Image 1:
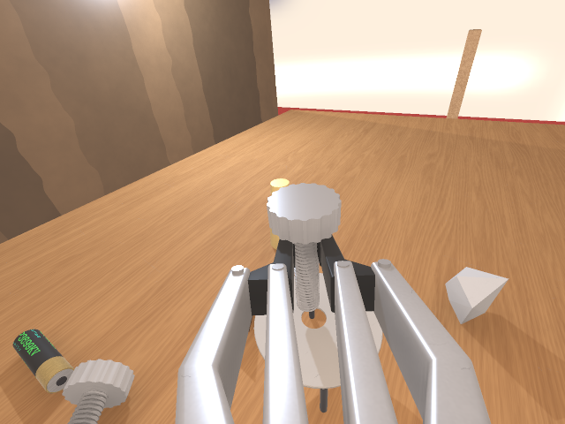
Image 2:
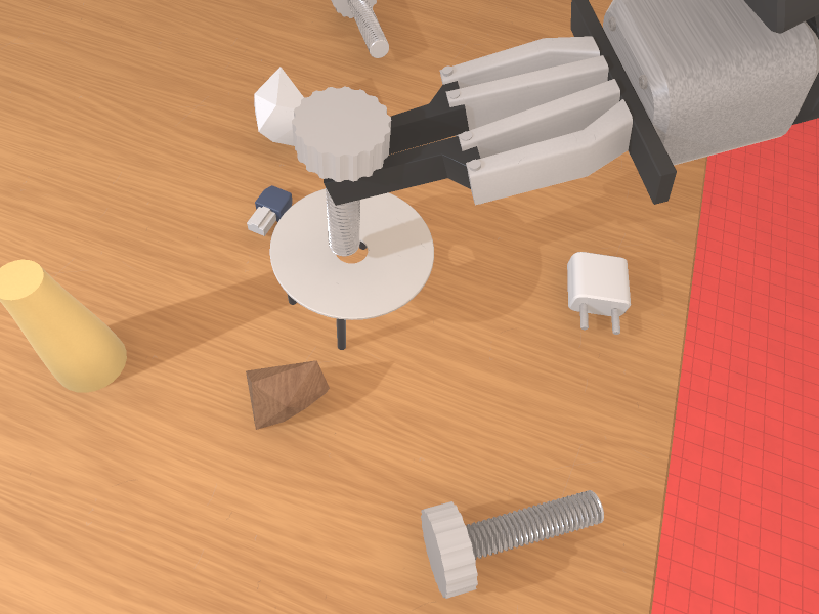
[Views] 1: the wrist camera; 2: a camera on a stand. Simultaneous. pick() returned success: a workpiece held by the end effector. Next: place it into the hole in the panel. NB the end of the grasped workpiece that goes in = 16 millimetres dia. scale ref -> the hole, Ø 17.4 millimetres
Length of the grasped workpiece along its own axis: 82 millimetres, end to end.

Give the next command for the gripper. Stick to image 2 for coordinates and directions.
Move the workpiece 3.7 mm right and 4.0 mm away from the camera. Then guide it straight in.

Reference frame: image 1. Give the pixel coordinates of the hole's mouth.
(313, 317)

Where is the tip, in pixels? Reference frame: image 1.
(307, 302)

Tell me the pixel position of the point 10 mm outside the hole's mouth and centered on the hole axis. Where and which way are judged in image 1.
(313, 308)

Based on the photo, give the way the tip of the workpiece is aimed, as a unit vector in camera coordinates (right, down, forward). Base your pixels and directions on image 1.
[0.07, 0.83, 0.55]

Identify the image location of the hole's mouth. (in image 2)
(351, 249)

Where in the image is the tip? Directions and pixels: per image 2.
(344, 244)

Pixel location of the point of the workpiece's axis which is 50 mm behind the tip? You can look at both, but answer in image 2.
(343, 176)

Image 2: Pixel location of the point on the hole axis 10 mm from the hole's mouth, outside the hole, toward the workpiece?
(351, 238)

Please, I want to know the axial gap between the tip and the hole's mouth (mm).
10.4 mm

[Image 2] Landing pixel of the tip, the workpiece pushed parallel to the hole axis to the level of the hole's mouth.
(344, 256)

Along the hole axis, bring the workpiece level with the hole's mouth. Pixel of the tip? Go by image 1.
(308, 312)

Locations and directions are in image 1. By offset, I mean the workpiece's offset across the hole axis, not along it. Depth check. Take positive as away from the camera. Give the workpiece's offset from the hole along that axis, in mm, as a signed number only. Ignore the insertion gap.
+4.0

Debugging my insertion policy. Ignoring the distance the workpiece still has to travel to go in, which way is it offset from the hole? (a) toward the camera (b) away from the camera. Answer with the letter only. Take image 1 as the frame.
b

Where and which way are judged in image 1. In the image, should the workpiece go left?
No
